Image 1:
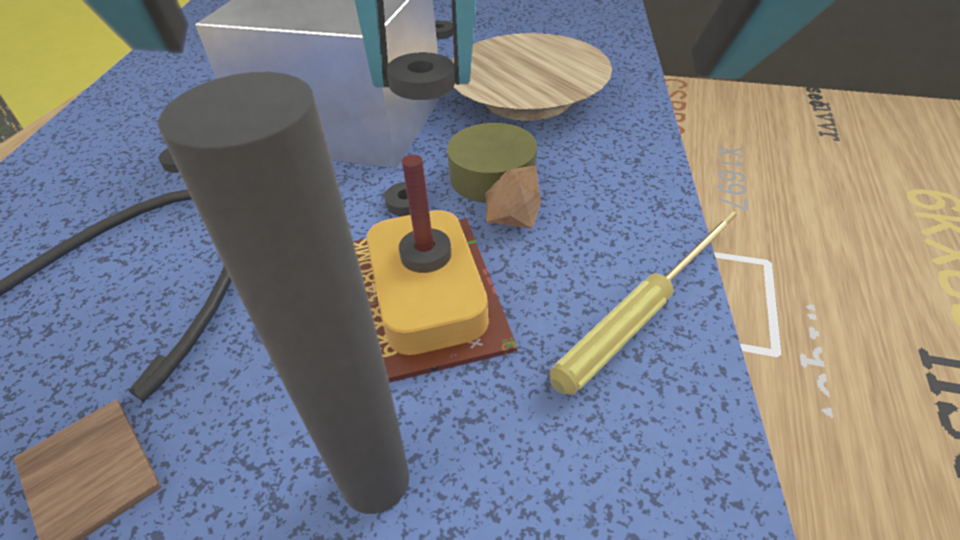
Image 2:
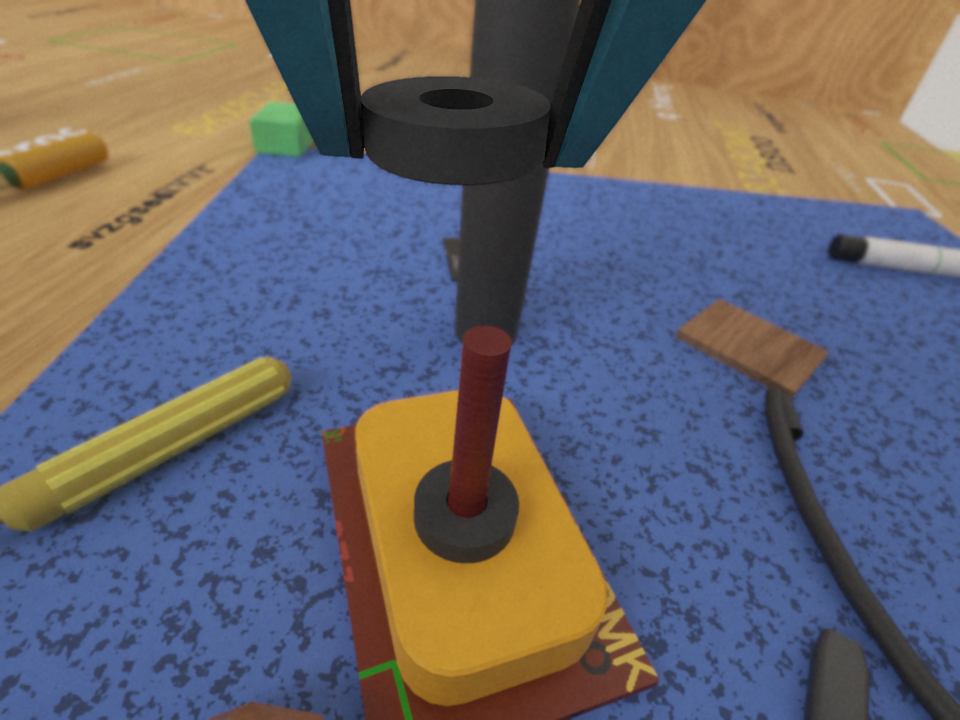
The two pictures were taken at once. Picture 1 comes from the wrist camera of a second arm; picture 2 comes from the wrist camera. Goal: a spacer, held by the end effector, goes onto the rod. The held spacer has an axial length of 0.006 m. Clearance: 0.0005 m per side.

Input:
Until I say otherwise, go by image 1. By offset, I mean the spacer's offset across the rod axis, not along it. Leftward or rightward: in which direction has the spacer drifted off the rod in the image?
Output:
Rightward
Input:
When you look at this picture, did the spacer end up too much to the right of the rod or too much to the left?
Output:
right
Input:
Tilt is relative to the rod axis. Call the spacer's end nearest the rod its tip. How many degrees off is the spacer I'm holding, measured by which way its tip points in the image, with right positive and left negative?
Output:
-3°
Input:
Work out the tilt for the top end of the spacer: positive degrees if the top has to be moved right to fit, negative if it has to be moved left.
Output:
-3°
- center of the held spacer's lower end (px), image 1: [422, 84]
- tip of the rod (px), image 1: [412, 160]
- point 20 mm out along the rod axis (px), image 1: [405, 113]
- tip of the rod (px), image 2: [487, 340]
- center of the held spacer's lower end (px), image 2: [455, 151]
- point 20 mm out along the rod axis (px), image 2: [501, 229]
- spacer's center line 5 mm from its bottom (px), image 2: [456, 109]
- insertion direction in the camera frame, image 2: [-0.09, 0.77, 0.63]
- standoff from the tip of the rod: 31 mm
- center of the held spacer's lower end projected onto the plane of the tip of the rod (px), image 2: [443, 339]
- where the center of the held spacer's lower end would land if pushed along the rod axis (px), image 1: [431, 159]
